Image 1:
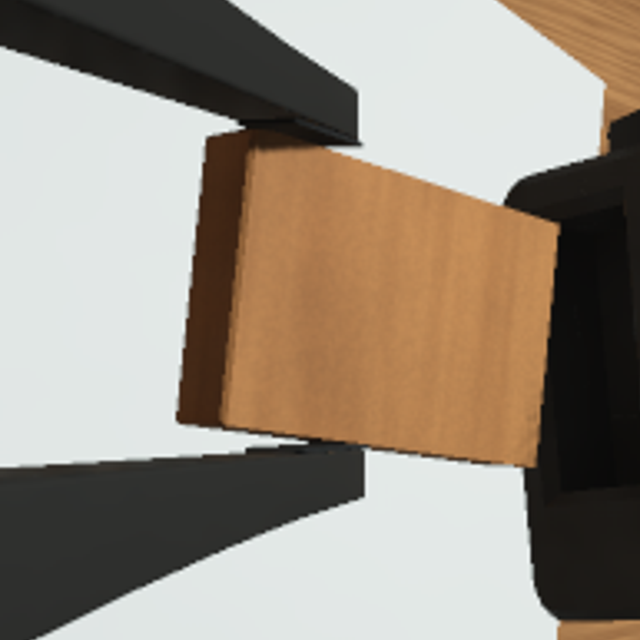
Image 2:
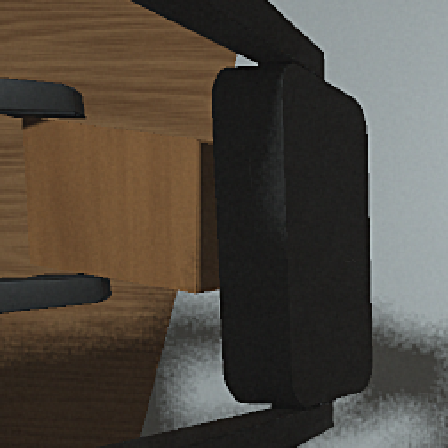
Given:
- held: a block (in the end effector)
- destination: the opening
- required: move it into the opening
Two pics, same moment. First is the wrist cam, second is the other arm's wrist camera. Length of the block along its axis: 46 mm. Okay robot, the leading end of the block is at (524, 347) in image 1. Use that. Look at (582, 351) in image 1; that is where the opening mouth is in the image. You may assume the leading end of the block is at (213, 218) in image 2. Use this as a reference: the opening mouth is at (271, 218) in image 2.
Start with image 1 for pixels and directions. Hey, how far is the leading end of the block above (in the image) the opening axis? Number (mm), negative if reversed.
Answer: 0
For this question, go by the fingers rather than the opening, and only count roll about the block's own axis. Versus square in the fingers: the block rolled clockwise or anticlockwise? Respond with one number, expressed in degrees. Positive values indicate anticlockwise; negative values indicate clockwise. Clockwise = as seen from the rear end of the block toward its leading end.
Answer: 0
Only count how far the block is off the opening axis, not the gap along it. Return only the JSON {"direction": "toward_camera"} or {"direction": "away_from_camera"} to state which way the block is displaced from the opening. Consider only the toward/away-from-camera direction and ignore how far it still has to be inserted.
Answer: {"direction": "toward_camera"}
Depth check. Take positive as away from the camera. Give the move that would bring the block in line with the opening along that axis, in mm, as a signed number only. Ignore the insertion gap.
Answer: +2
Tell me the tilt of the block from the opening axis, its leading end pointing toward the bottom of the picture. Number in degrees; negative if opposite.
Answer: 8
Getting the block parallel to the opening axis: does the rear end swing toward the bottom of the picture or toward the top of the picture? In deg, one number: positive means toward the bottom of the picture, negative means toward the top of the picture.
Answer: 8
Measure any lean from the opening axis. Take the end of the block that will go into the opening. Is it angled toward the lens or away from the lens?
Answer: Toward the lens
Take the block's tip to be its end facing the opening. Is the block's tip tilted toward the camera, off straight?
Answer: Yes.
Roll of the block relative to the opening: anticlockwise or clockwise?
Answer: Clockwise
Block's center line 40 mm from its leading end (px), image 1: (262, 287)
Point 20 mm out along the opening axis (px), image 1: (479, 346)
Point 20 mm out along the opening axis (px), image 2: (191, 219)
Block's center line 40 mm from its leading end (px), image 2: (65, 195)
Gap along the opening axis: 13 mm
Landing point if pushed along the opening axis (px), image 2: (267, 218)
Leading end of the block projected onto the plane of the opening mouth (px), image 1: (590, 350)
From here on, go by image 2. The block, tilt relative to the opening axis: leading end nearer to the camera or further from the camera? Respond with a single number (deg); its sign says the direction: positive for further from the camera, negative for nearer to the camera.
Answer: -3
